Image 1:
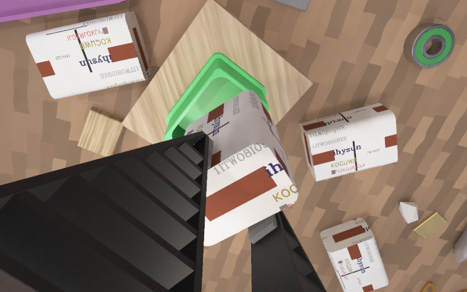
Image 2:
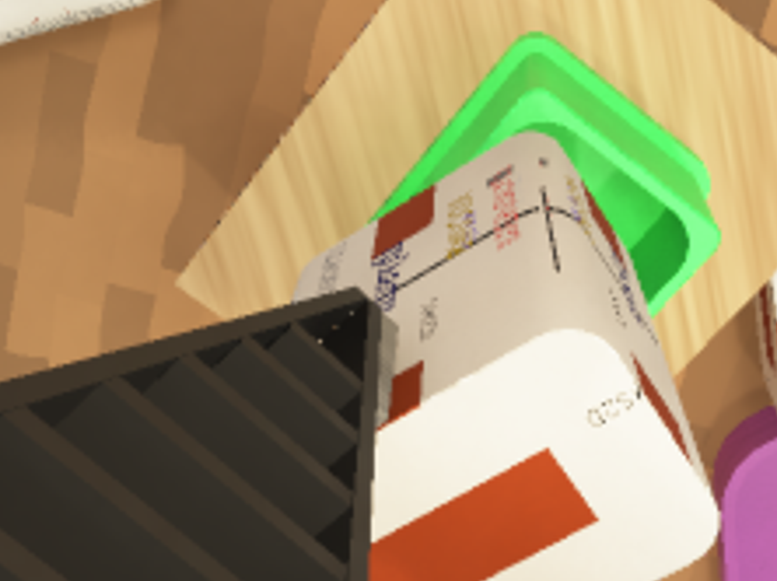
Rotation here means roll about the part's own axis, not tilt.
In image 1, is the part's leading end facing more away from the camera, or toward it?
away

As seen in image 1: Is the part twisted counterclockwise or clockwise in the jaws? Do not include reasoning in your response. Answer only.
clockwise

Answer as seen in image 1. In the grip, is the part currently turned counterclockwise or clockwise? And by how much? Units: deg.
11° clockwise

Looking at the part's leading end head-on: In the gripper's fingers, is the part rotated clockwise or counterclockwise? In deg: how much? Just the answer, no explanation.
11° counterclockwise

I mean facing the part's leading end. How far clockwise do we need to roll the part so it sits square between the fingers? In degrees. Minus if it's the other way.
11
